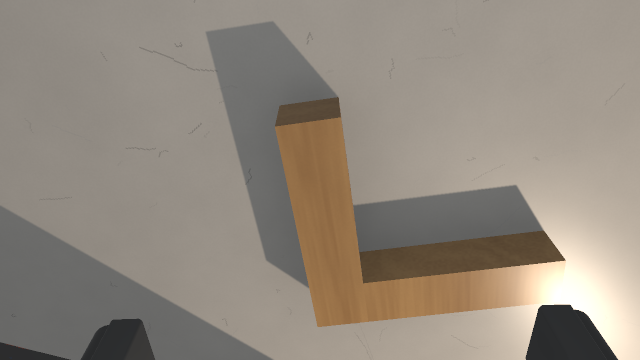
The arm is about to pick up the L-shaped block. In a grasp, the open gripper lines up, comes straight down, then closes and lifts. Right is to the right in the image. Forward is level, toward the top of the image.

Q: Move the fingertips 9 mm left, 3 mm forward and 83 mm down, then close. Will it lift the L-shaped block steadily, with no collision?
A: No.
